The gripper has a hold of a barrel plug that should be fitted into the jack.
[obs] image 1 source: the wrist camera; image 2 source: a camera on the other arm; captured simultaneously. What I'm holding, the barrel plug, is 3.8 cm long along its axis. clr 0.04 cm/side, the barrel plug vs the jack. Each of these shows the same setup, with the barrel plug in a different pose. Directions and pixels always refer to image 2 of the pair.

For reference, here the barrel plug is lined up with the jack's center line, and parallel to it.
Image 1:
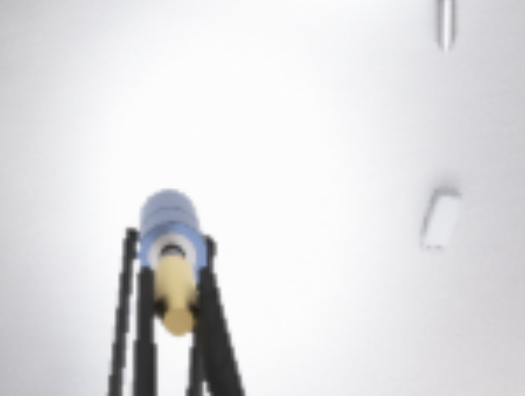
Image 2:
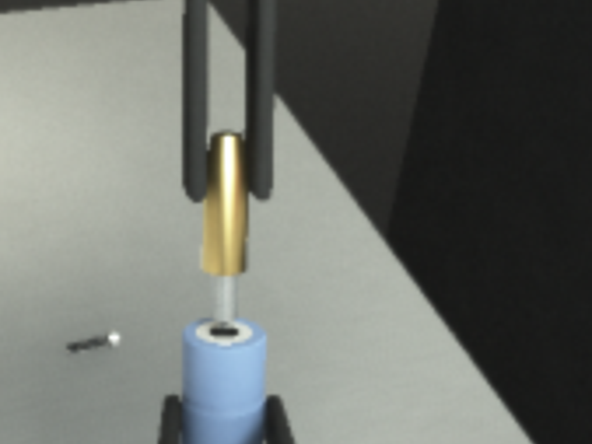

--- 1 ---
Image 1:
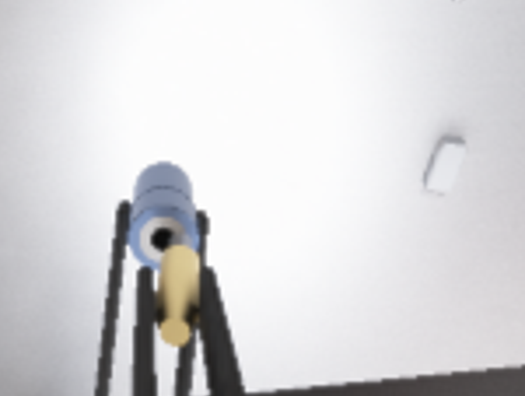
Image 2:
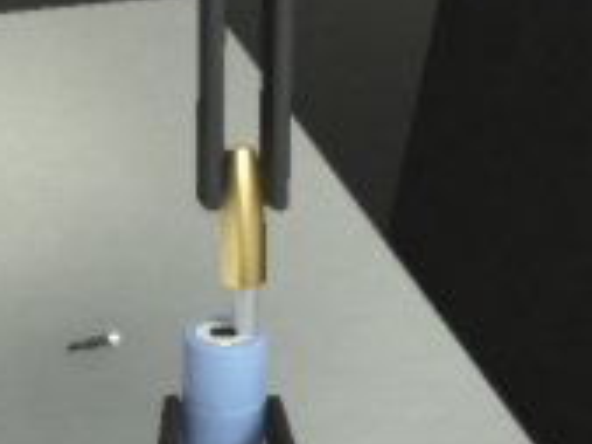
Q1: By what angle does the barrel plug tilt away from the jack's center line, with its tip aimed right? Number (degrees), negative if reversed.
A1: 3
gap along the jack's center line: 0.5 mm

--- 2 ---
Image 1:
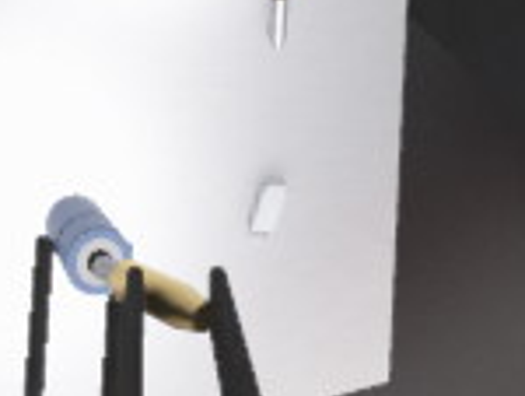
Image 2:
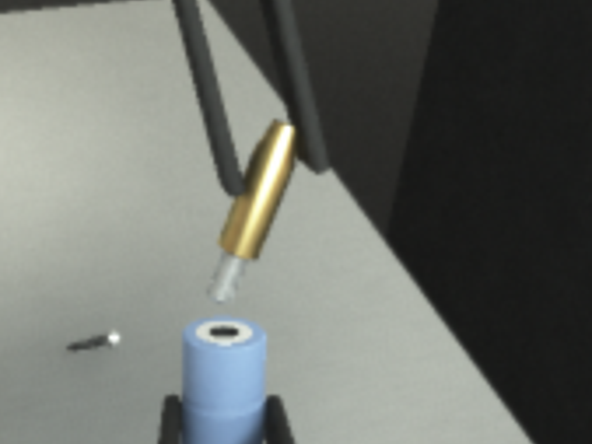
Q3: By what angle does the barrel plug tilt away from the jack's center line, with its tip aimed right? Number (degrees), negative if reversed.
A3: -20
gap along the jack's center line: 6.3 mm

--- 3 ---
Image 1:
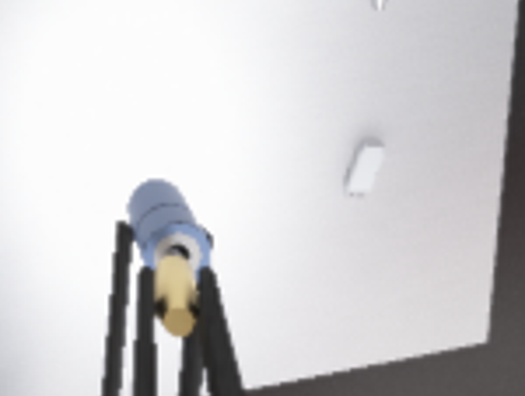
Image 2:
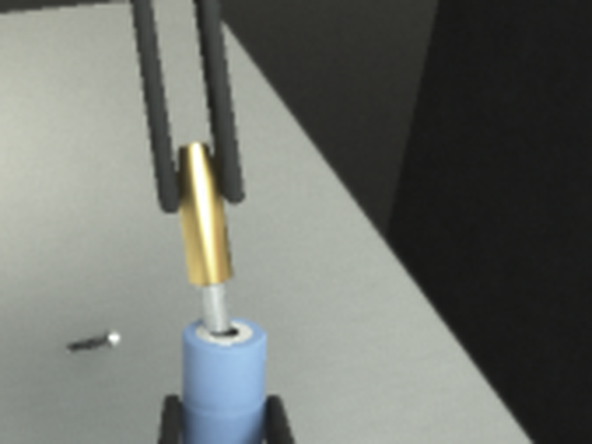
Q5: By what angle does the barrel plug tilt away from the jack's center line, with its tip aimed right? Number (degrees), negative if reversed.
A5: 8
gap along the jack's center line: 0.5 mm

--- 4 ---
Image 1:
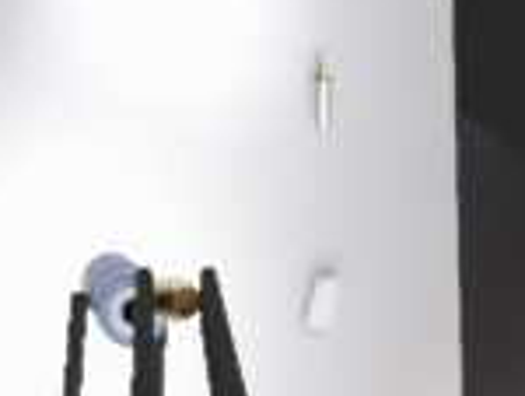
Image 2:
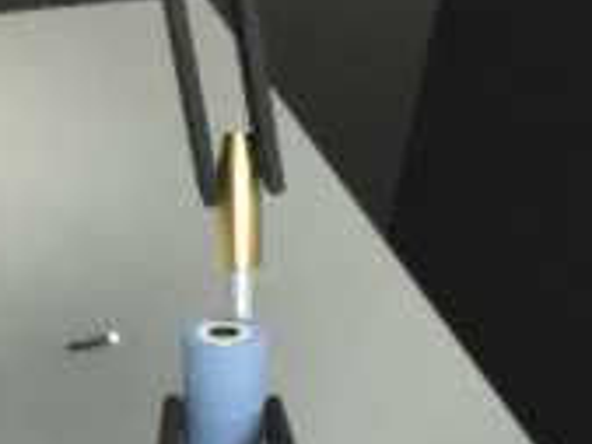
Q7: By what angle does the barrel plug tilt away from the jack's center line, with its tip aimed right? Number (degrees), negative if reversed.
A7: 2
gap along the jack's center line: 1.5 mm

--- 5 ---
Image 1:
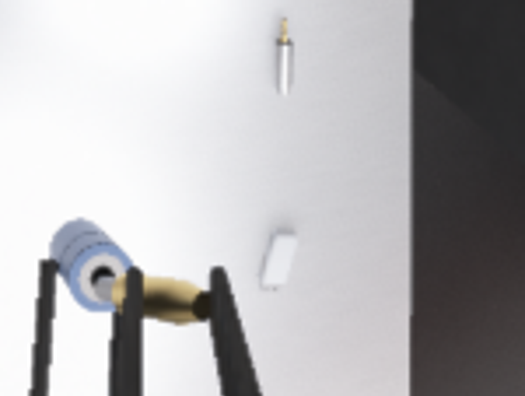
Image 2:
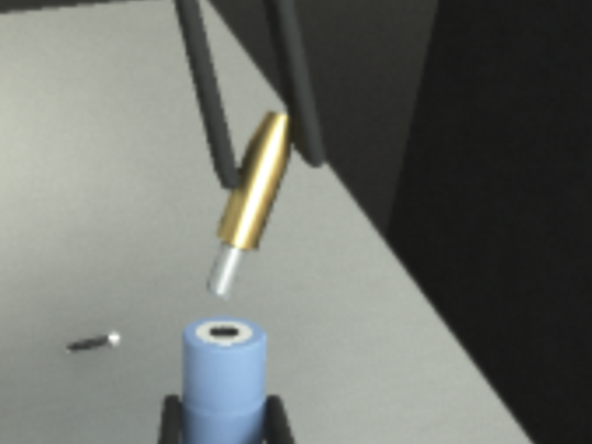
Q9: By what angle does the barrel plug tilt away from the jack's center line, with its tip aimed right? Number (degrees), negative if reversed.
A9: -19
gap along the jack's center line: 8.0 mm
